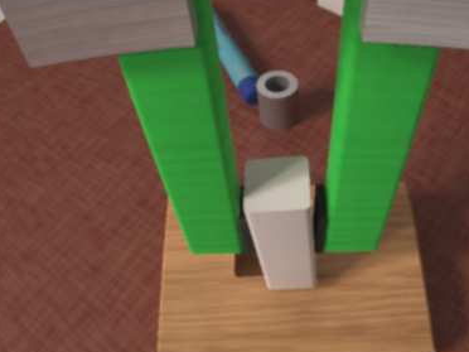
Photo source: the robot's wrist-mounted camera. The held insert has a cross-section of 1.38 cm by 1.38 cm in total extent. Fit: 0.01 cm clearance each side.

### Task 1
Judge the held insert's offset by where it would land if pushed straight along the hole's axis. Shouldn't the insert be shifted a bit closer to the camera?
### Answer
No
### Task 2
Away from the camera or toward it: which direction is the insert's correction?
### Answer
Away from the camera.
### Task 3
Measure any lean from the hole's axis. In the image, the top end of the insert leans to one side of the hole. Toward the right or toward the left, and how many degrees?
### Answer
Toward the left, 3°
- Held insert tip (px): (291, 266)
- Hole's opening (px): (257, 255)
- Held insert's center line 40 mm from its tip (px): (277, 186)
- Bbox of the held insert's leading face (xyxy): [267, 243, 316, 289]
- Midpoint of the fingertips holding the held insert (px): (283, 237)
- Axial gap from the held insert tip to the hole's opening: 4.6 mm
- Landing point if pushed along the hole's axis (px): (291, 273)
